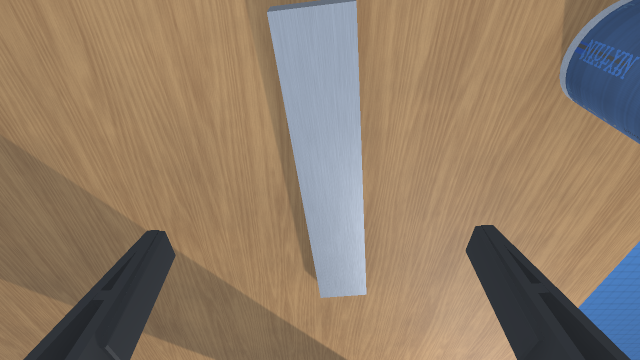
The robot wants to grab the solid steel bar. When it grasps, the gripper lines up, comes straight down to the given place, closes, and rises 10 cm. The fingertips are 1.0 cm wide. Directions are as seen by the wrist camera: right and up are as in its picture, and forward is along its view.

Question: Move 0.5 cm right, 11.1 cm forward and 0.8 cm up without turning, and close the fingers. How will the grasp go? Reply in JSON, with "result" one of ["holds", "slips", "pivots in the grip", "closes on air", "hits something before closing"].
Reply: {"result": "holds"}

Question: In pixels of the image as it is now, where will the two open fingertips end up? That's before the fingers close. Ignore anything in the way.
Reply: [261, 194] and [393, 191]

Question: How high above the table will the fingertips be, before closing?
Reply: 0.7 cm
